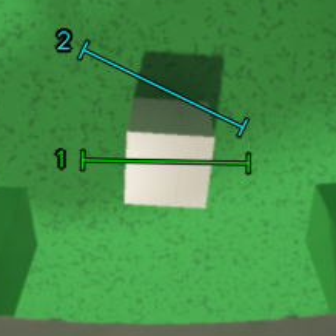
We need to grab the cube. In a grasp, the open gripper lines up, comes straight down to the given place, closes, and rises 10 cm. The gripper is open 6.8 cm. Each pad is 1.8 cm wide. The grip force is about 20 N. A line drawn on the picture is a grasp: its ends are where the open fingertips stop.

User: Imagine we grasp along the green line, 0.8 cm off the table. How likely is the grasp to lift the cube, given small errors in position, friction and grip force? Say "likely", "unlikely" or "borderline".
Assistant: likely
